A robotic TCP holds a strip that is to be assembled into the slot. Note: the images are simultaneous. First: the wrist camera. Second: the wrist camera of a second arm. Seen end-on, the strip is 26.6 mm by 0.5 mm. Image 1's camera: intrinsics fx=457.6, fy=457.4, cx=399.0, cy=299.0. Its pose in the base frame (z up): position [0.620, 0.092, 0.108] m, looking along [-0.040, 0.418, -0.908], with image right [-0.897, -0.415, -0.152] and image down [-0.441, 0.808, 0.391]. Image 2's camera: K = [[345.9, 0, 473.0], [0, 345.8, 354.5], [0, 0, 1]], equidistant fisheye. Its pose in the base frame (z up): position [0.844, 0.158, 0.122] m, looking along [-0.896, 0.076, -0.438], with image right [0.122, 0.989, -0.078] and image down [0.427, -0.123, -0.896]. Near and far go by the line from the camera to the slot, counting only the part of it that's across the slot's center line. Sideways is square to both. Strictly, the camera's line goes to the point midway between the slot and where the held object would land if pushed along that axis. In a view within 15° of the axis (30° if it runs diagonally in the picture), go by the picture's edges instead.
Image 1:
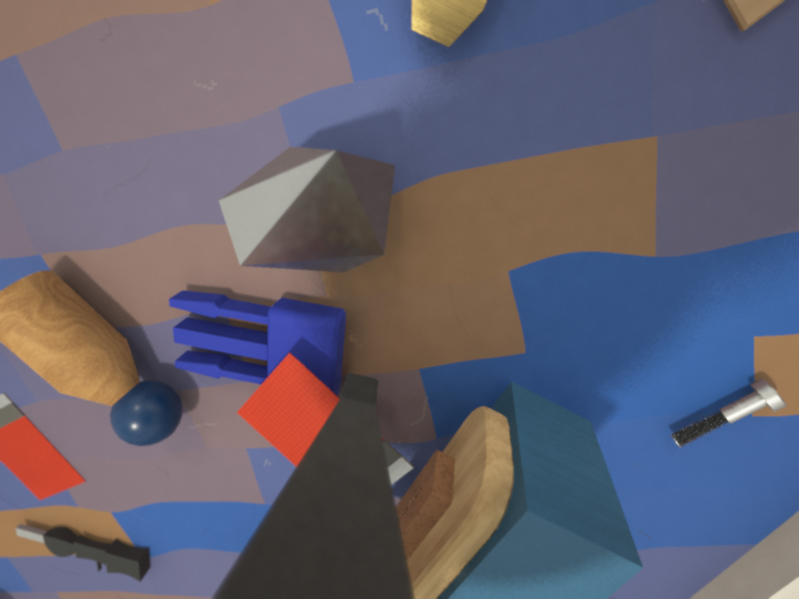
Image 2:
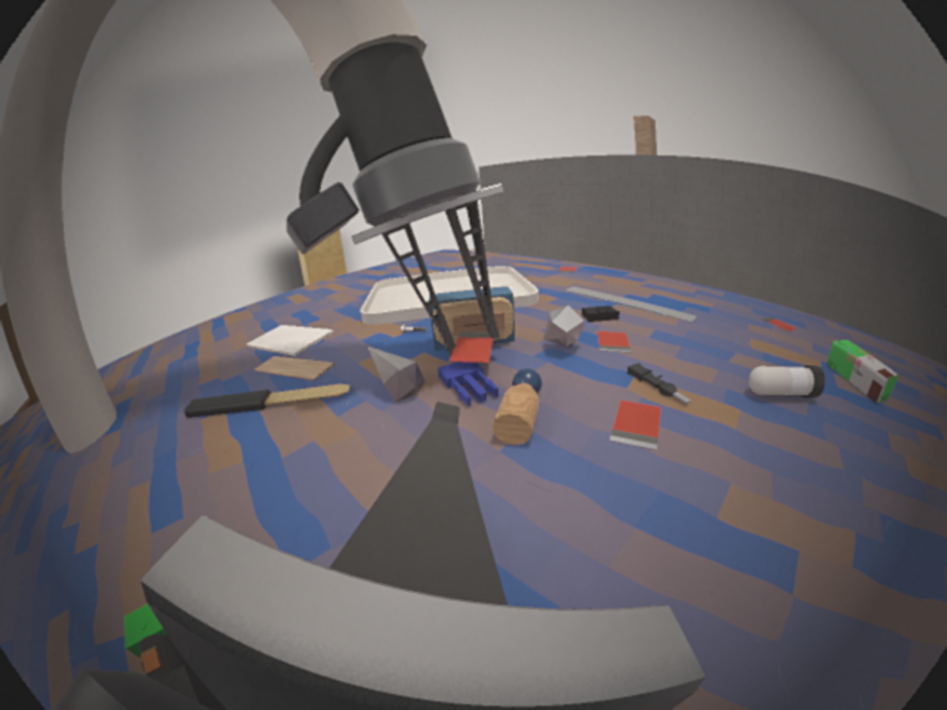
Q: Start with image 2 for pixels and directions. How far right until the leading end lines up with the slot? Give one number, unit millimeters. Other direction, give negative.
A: 3.5
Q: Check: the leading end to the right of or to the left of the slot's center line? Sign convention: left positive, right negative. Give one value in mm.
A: 3.5
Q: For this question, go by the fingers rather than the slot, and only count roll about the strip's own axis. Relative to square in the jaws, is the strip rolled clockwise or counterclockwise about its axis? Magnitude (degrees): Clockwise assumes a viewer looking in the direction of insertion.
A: clockwise, 12.9°
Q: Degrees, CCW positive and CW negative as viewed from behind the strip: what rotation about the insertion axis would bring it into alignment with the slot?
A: 1.5°
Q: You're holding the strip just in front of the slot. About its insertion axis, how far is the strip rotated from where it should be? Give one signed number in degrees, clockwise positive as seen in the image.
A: +1.5°
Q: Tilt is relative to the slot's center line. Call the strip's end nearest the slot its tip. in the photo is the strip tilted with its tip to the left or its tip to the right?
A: right
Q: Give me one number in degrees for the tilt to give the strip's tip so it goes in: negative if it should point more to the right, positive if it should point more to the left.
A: +15.6°
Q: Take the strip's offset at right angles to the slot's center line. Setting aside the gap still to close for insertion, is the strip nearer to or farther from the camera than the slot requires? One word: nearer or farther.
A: farther
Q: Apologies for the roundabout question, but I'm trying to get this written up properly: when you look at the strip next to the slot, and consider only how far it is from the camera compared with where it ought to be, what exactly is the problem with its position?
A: It's too far from the camera
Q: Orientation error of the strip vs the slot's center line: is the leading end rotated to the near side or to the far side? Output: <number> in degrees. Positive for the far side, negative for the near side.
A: -4.0
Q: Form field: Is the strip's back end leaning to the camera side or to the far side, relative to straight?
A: The back end leans 4.0° to the far side.
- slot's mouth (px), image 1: (398, 520)
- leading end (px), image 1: (380, 492)
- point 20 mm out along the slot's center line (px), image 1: (328, 486)
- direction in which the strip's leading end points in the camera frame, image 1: [0.73, 0.68, 0.04]
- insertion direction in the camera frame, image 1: [0.89, 0.45, 0.05]
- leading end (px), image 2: (476, 331)
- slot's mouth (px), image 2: (479, 324)
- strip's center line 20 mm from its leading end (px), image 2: (473, 345)
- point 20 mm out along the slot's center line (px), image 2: (482, 333)
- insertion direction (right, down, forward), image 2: [-0.10, -0.43, 0.90]
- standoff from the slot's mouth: 7.1 mm
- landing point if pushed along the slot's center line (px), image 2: (475, 328)
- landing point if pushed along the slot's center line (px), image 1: (404, 504)
